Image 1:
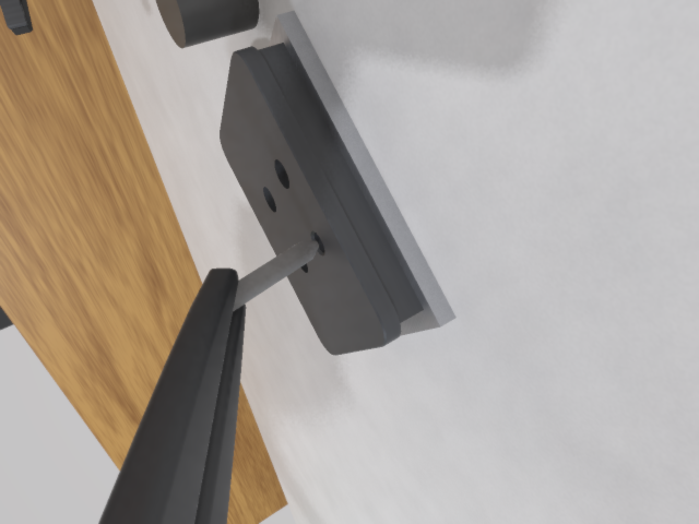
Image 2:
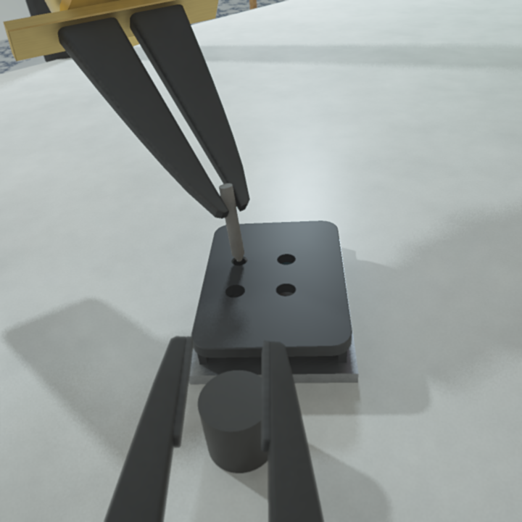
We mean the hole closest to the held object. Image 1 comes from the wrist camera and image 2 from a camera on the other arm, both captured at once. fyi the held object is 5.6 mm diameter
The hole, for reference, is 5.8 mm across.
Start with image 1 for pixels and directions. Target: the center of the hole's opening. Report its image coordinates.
[317, 243]
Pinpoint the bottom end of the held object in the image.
[316, 243]
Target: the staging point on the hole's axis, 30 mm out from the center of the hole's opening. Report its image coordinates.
[209, 293]
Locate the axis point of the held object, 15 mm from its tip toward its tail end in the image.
[269, 273]
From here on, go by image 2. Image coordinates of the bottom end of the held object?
[239, 260]
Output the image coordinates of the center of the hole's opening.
[239, 260]
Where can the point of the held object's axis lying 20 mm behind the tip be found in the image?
[231, 218]
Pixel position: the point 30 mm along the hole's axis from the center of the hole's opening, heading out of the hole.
[231, 200]
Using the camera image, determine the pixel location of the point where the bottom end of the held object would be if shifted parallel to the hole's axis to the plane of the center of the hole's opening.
[239, 260]
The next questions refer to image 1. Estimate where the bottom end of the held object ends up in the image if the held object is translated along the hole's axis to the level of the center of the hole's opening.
[317, 243]
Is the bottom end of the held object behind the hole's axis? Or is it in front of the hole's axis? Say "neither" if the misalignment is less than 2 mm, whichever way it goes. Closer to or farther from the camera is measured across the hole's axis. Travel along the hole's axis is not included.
neither
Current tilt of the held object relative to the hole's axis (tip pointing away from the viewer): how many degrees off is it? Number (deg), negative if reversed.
5
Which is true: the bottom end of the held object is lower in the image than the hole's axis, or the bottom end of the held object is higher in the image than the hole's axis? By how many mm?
0.1 mm higher
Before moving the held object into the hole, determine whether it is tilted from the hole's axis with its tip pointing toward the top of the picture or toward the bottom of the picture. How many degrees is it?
7° up
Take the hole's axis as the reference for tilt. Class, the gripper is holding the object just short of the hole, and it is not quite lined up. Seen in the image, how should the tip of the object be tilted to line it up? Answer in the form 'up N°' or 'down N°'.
down 7°
